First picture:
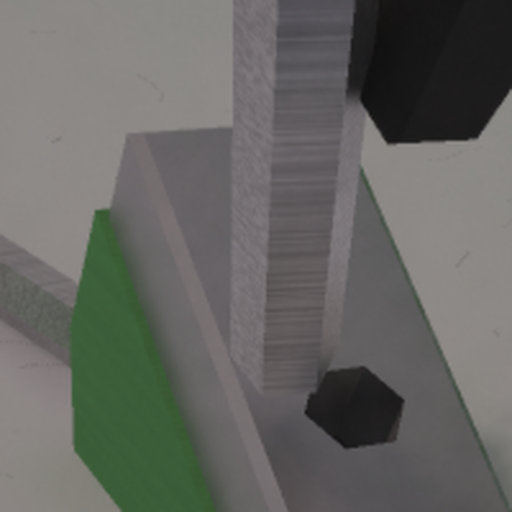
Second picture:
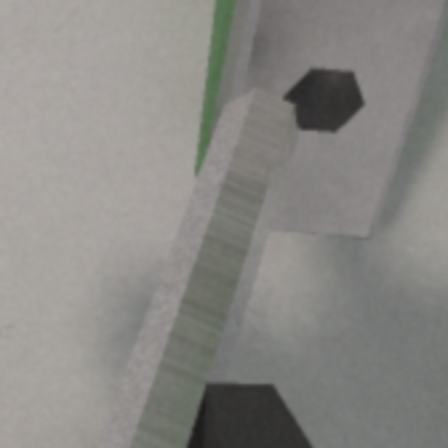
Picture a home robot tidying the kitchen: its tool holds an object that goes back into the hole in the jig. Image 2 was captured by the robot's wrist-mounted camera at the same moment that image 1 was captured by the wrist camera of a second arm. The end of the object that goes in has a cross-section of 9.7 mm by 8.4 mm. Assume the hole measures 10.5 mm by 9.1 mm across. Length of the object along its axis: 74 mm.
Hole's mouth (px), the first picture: [355, 406]
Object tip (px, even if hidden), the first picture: [284, 355]
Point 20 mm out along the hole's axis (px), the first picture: [409, 275]
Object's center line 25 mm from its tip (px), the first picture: [293, 219]
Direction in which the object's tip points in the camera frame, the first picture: [-0.16, 0.35, 0.92]
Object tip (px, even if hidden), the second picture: [262, 118]
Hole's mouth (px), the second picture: [323, 100]
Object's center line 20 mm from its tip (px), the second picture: [224, 230]
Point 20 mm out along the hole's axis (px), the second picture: [341, 193]
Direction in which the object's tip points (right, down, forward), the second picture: [0.35, -0.73, 0.59]
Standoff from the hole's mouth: 8.0 mm
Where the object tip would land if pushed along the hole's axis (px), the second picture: [258, 84]
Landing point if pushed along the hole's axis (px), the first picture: [266, 405]
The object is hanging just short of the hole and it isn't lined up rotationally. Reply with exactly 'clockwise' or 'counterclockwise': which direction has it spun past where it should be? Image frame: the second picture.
clockwise
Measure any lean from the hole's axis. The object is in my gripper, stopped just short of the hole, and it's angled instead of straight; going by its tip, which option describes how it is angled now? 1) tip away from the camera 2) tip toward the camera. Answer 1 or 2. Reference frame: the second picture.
2
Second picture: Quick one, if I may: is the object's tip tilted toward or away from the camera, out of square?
Toward
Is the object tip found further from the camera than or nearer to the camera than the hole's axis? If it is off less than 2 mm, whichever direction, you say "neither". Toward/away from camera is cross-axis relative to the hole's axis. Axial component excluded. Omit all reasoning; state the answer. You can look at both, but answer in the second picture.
Nearer
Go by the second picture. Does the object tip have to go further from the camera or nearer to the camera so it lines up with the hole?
Further
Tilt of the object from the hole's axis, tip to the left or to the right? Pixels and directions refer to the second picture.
Right
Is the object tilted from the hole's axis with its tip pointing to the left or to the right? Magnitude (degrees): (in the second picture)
Right, 16°
